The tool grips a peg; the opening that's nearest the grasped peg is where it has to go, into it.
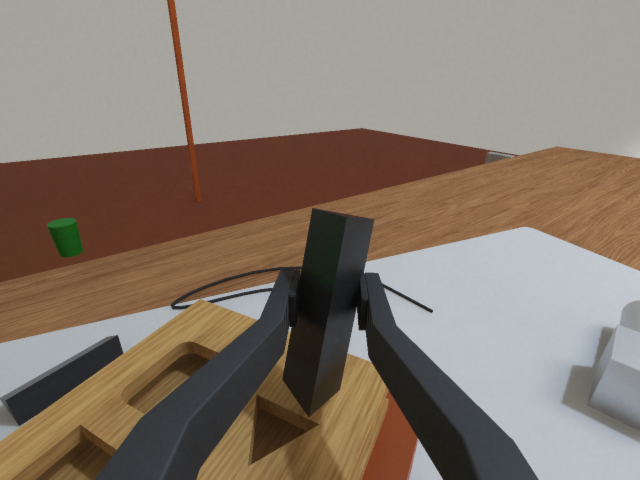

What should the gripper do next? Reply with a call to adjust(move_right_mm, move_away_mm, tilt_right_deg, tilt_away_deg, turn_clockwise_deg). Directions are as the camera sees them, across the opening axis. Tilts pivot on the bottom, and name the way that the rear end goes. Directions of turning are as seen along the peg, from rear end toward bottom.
adjust(-12.1, -4.7, -10, -17, 24)
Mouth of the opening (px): [275, 426]
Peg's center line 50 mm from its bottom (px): [337, 251]
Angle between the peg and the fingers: 108°
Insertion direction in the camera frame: [-0.02, 0.90, 0.43]
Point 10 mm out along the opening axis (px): [274, 405]
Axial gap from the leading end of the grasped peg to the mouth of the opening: 9 mm
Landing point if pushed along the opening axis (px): [310, 411]
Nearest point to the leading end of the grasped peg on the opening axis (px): [274, 408]
